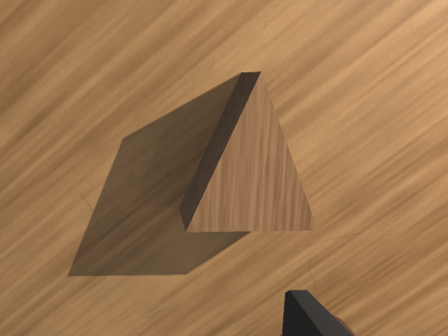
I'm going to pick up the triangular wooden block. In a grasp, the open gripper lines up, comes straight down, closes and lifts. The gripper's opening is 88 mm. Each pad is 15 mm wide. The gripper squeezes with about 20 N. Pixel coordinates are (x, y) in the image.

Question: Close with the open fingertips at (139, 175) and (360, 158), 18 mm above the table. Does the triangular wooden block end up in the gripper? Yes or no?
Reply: Yes
